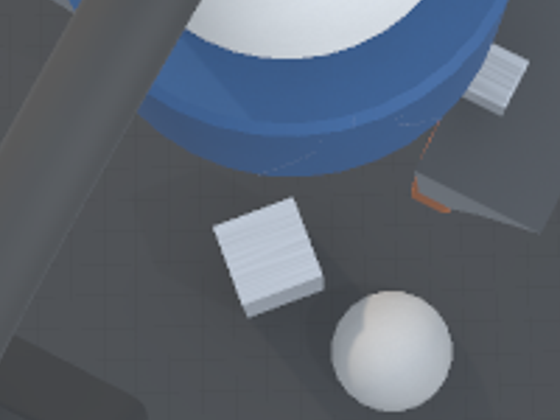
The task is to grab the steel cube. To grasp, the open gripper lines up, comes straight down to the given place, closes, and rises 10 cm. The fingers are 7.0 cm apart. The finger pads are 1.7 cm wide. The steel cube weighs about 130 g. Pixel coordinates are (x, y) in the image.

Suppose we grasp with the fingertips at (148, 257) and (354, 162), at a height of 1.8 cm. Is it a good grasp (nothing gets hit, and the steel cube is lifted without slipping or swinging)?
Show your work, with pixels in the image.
Way in: clear.
The fingers overlap it by 0.8 cm from their tips.
Width at the pads: 2.5 cm
Once gripped, the pads press on it head-on.
Weight: about 130 g
Center of mass: (269, 259), 1.1 cm horizontally from the middle of where it's gripped
The pads can hold that.
Answer: Yes.
